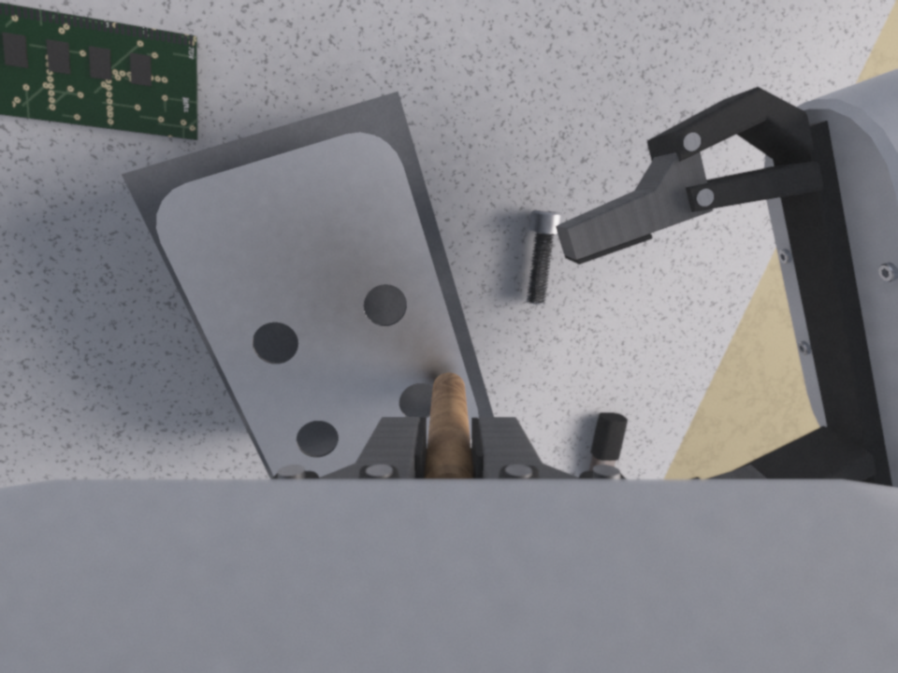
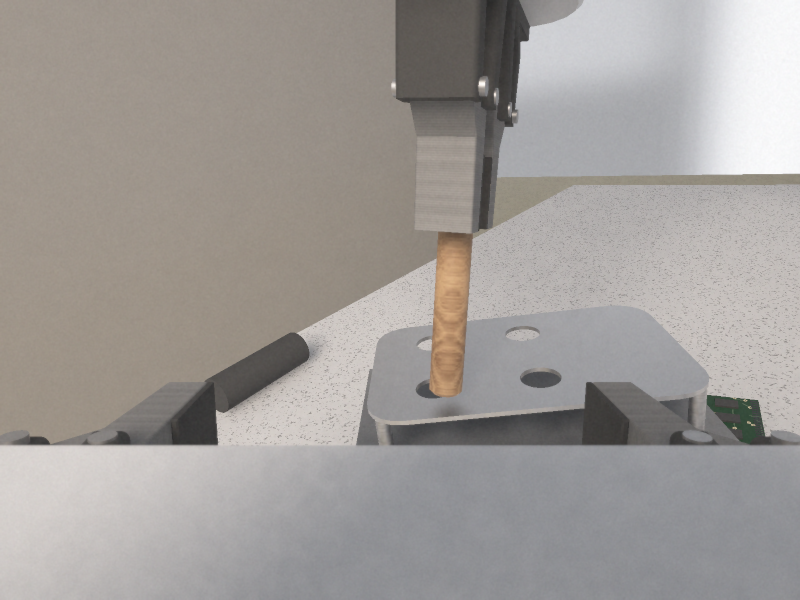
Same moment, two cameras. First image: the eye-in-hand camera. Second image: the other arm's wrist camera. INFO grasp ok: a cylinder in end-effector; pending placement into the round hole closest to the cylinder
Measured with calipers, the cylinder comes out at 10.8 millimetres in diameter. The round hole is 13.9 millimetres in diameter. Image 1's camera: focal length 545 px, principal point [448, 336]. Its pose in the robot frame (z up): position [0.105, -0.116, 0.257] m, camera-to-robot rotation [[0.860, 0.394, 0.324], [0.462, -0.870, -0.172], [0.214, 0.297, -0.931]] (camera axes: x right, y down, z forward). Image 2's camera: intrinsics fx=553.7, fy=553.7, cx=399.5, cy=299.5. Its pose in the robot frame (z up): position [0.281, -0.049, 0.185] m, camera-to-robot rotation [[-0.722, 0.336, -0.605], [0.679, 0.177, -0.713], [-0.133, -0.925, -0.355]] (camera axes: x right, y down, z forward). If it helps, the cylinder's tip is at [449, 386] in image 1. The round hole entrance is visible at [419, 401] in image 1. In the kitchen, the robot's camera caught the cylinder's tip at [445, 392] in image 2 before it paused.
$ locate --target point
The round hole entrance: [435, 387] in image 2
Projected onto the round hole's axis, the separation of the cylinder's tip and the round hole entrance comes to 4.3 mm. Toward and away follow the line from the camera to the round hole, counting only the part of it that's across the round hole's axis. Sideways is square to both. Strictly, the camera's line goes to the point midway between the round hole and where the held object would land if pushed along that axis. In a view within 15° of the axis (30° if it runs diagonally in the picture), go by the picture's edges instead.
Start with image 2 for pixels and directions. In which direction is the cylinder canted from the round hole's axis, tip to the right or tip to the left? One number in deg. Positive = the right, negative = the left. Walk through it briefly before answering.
Tip at [445, 392]
30 mm back along its center line: [451, 302]
If it were straight, that would be at [435, 308]
The difference has a component of 16.7 px to the right
At about 3.21 px/mm, that's 16.7 / 3.21 = 5.2 mm
Its rear end leans asin(5.2 / 30) = 10° that way, so its tip points to the left
Answer: -10
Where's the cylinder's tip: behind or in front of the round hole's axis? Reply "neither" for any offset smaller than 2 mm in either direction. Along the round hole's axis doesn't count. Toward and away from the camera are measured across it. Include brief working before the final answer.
Image 2: tip at [445, 392], round hole at [435, 387]
Image 1: tip at [449, 386], round hole at [419, 401]
Let g be the gap along the axis, d the offset away from image 2's camera, and s the offset to the right in image 2
s ≈ 3.1 mm
In image 2 it looks -1.9 mm out along the axis: 0.86 g + 0.5 d = -1.9
In image 1 it looks 11.2 mm across the axis (right is positive): -1.0 d + 0.01 s = 11.2
Solving: g = 4.3 mm, d = -11.2 mm
Answer: In front
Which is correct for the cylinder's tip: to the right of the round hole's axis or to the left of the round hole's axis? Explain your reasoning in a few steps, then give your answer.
Tip at [445, 392], round hole at [435, 387]
Gap along the axis ≈ 4.3 mm
Pushed straight in, it lands at [446, 403]
Its miss has a component of 9.3 px to the right
Scale that way ≈ 2.95 px/mm
Offset = 9.3 / 2.95 = 3.2 mm
Answer: Right
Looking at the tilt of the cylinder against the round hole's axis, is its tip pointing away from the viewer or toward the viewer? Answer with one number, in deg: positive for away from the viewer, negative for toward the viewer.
-10
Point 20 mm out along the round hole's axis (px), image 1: [429, 428]
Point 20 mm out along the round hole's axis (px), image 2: [428, 336]
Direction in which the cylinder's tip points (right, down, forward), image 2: [-0.04, 0.98, 0.20]
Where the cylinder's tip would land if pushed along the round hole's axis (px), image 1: [446, 382]
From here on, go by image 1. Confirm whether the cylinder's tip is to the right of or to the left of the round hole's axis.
Right
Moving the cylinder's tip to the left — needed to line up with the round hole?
Yes
